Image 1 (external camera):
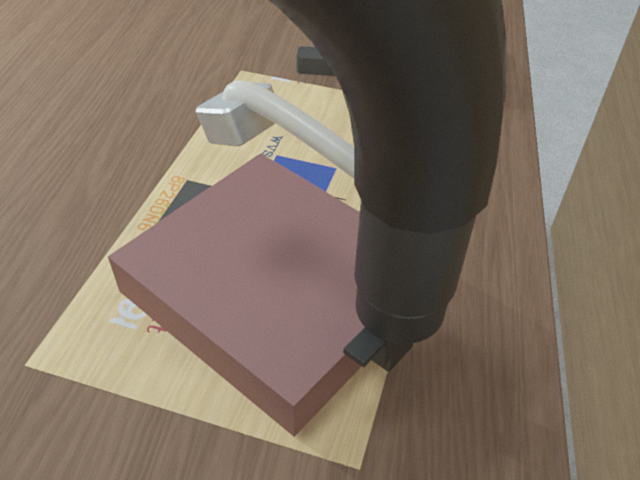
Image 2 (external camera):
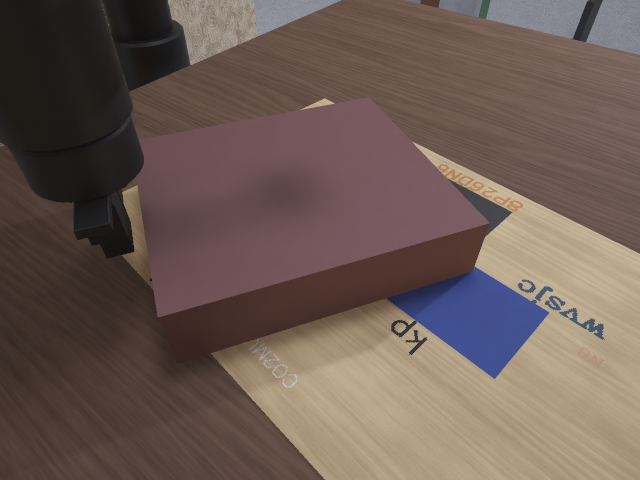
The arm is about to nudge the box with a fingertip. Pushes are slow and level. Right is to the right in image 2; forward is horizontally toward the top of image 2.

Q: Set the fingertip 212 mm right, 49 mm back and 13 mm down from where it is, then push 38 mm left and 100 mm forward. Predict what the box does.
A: It slides, and turns counterclockwise by about 30° (seen from above).
